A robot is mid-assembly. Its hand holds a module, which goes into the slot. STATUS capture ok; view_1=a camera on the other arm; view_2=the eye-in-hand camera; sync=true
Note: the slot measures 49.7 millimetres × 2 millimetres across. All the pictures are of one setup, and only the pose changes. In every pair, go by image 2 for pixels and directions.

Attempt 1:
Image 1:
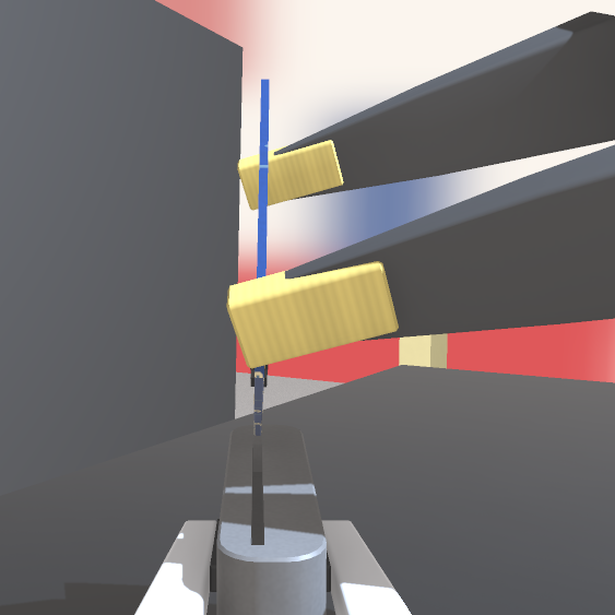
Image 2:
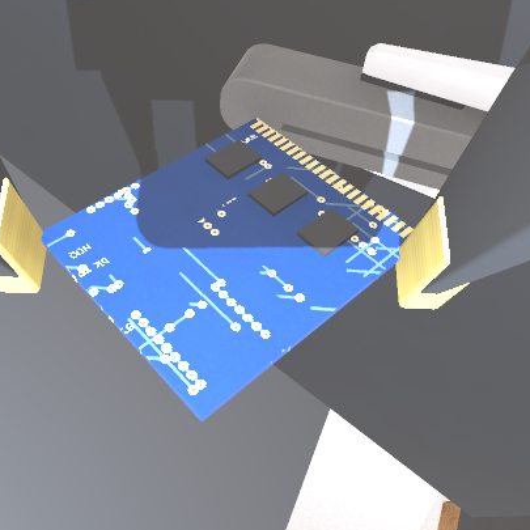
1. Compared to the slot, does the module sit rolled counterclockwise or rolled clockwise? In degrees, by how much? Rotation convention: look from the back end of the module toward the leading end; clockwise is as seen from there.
0 deg
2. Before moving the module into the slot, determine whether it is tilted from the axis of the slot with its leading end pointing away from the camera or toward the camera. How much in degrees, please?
0 deg
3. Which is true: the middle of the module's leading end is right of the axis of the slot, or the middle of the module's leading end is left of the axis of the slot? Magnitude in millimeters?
left, 9.0 mm
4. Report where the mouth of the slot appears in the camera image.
[383, 154]
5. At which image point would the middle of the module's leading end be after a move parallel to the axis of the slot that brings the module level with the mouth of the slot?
[345, 143]

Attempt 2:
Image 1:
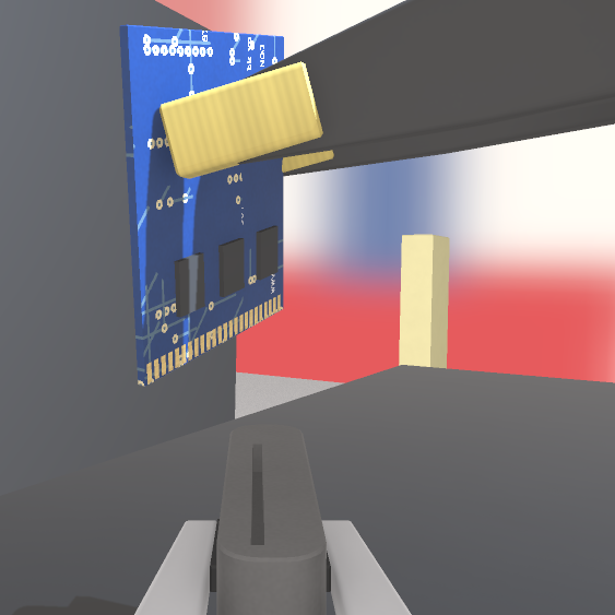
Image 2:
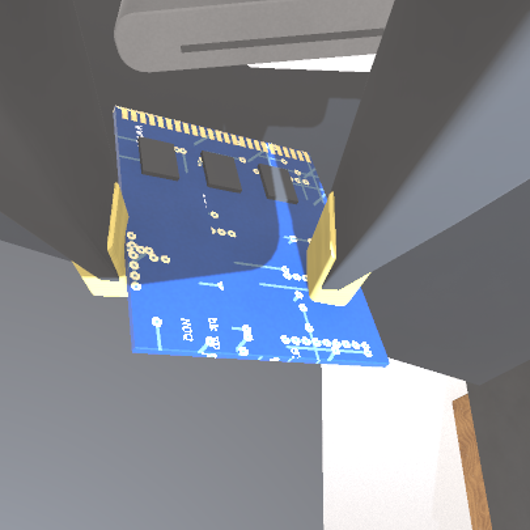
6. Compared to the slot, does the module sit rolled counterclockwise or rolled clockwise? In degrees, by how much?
clockwise, 31 deg
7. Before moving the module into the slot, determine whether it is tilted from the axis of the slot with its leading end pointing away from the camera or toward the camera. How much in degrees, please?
away, 1 deg
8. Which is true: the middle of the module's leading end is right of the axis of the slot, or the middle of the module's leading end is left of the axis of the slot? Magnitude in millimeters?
left, 14.9 mm
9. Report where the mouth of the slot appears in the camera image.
[281, 40]
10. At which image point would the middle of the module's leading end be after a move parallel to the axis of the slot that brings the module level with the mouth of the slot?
[221, 71]

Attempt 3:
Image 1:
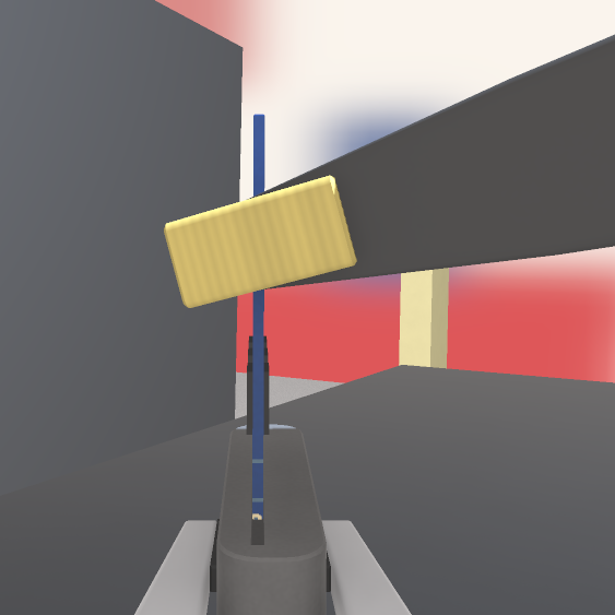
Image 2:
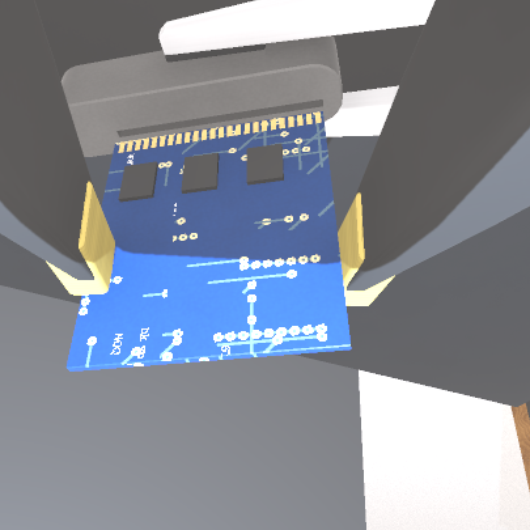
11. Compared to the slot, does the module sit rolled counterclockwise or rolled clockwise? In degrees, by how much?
0 deg
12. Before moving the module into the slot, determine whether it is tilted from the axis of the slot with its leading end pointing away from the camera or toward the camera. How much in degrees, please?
0 deg
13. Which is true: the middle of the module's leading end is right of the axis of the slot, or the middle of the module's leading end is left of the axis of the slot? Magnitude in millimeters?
0.0 mm
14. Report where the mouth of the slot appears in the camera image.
[217, 119]
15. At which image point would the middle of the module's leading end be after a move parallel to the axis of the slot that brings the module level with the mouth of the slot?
[217, 119]

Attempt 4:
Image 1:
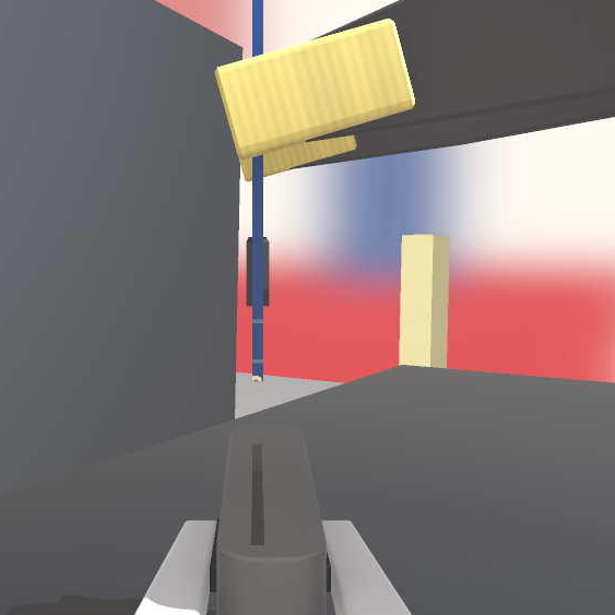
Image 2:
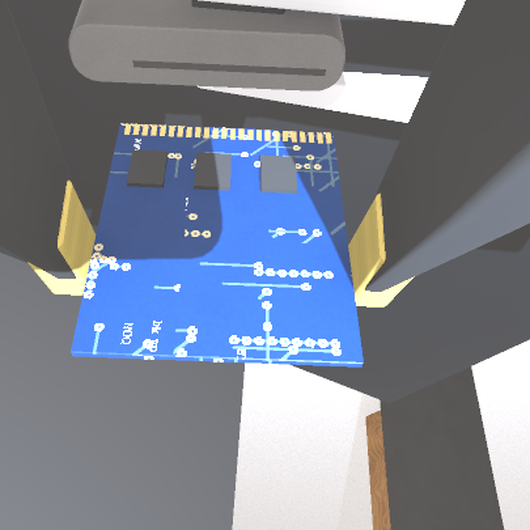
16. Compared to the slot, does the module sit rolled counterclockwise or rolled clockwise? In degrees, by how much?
0 deg
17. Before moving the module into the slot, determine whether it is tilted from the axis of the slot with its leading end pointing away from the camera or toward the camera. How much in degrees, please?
0 deg
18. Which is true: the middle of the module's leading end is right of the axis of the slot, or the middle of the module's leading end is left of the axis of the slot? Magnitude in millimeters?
0.0 mm
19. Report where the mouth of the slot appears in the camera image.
[229, 68]
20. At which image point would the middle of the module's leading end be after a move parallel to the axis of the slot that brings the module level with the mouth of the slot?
[229, 68]

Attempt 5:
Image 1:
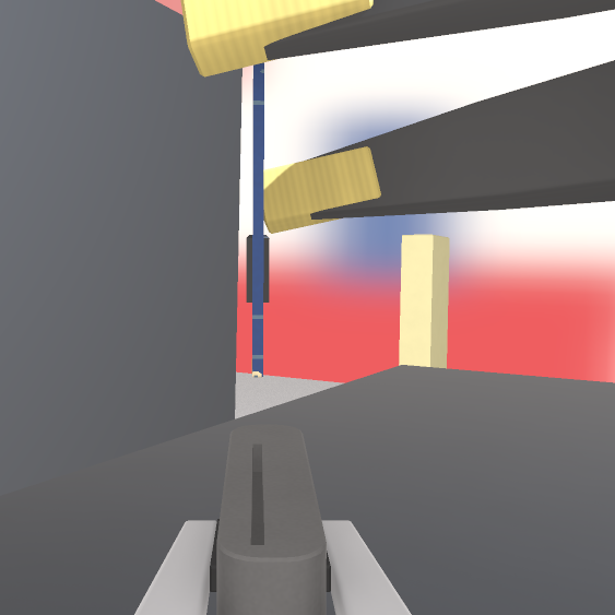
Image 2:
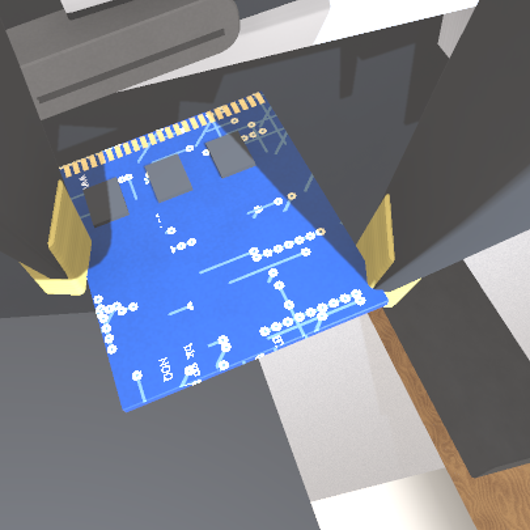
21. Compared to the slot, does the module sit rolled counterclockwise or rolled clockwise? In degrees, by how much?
0 deg
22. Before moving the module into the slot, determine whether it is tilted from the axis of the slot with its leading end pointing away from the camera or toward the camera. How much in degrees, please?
0 deg
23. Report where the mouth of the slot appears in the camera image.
[132, 65]
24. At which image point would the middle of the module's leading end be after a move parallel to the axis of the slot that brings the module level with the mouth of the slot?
[132, 65]

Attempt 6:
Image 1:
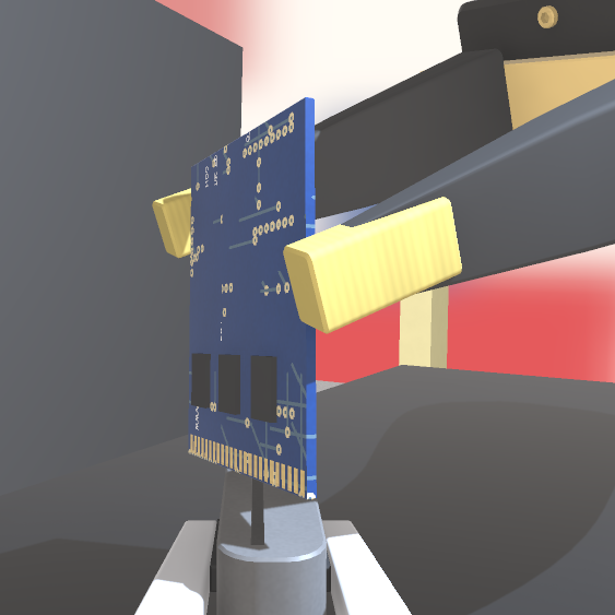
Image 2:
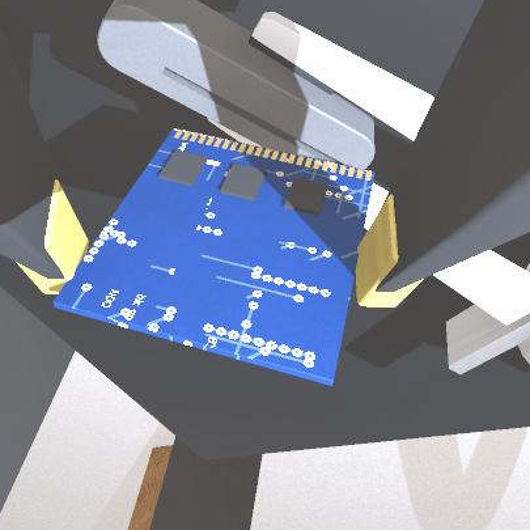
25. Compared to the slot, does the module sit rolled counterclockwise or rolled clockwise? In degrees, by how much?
counterclockwise, 25 deg
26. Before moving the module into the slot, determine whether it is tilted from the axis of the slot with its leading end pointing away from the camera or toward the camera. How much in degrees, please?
away, 4 deg
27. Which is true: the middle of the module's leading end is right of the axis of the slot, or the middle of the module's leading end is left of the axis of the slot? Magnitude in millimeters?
right, 4.2 mm
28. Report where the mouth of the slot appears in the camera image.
[258, 121]
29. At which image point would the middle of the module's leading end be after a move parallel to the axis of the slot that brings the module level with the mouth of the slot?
[272, 140]
